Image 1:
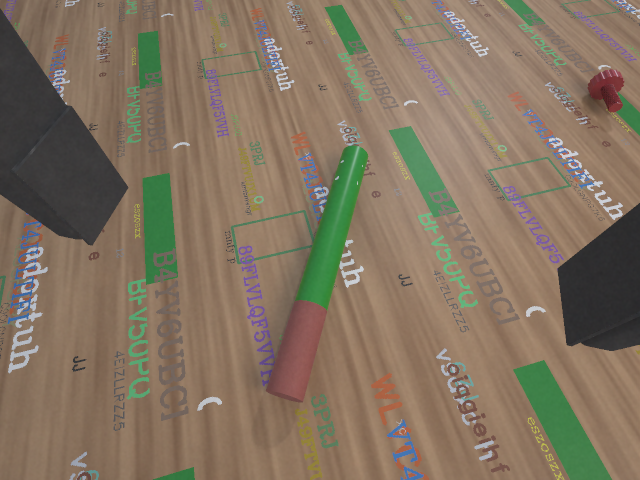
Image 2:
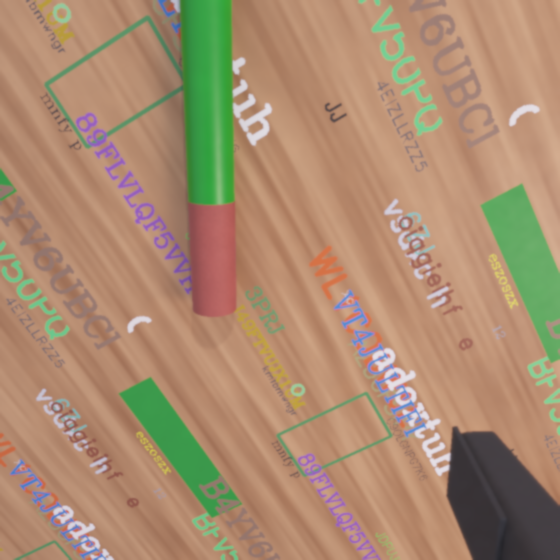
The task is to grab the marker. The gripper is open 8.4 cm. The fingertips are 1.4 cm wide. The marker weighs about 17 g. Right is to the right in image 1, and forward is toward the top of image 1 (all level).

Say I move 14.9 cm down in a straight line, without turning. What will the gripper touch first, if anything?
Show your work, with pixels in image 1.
Path of the gripper's tip: (321, 257) to (319, 389)
Height above the table: 11.3 cm to -3.6 cm
After 11.3 cm, a finger hits the table at (416, 382).
Answer: The table
